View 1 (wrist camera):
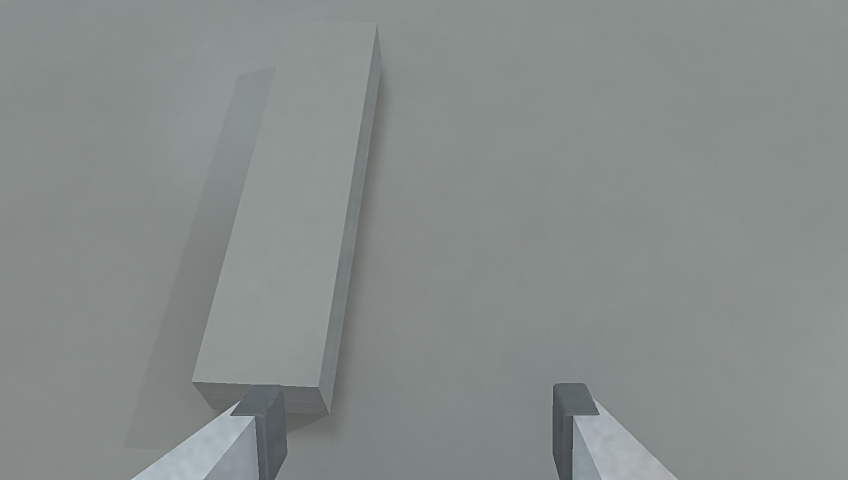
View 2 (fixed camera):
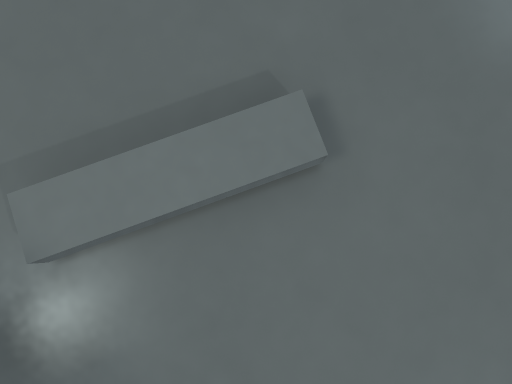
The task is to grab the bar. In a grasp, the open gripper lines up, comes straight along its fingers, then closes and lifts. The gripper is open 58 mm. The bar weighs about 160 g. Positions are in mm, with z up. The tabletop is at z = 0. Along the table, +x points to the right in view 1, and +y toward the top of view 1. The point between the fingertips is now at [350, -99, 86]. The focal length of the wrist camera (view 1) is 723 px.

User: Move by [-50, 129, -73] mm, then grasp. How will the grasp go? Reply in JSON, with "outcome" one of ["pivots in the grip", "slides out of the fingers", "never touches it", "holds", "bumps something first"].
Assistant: {"outcome": "holds"}
